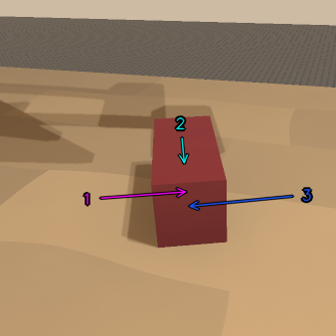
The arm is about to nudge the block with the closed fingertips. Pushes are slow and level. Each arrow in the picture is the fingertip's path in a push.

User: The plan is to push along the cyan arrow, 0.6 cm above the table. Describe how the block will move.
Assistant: It slides along with almost no turn.
